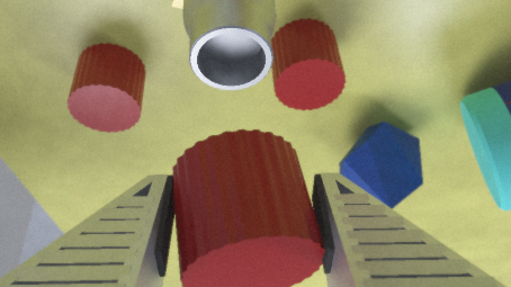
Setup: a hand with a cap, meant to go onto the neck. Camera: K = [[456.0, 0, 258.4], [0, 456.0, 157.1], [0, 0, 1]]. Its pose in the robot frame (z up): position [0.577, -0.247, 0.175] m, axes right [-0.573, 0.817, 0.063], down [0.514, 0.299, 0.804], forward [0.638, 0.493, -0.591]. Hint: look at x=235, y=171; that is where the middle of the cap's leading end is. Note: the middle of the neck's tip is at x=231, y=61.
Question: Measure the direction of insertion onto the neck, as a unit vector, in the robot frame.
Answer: [0.00, 0.00, -1.00]
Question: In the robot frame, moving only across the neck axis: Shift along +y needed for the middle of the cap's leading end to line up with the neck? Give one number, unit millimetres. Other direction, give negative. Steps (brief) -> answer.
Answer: Move right ≈ 0.1 mm, along [-0.56, 0.83, 0.00]
Move farther from the camera ≈ 1.1 mm, along [0.83, 0.56, 0.00]
y: 0.1 × 0.83 + 1.1 × 0.56 = 0.7 mm
So: 0.7
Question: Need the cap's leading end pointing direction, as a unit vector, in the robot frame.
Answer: [0.07, -0.09, -0.99]
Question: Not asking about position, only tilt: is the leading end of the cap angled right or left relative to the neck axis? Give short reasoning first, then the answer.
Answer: Leading end at x=235, y=171
20 mm back along its center line: x=248, y=240
If it were straight, that would be at x=238, y=241
The difference has a component of 10.3 px right
At about 4.3 px/mm, that's 10.3 / 4.3 = 2.4 mm
Its tail end leans asin(2.4 / 20) = 7° that way, so its leading end points left
So: Left
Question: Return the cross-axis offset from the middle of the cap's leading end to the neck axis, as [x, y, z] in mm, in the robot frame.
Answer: [0.9, 0.7, 0.0]
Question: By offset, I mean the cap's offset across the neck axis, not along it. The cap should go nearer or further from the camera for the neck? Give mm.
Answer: Further, 1.1 mm.
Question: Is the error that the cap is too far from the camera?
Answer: No
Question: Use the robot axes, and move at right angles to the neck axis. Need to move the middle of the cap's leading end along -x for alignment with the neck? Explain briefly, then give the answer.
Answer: Move right ≈ 0.1 mm, along [-0.56, 0.83, 0.00]
Move farther from the camera ≈ 1.1 mm, along [0.83, 0.56, 0.00]
x: 0.1 × -0.56 + 1.1 × 0.83 = 0.9 mm
So: No
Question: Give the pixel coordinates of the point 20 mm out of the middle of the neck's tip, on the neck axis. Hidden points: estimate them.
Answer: x=233, y=108
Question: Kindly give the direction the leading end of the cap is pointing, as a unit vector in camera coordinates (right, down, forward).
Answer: [-0.18, -0.79, 0.59]
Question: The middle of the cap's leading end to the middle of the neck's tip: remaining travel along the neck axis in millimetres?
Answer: 43.0 mm
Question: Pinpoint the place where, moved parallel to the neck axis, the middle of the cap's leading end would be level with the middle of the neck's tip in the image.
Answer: x=231, y=58
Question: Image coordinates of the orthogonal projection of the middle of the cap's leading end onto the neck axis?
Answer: x=236, y=173
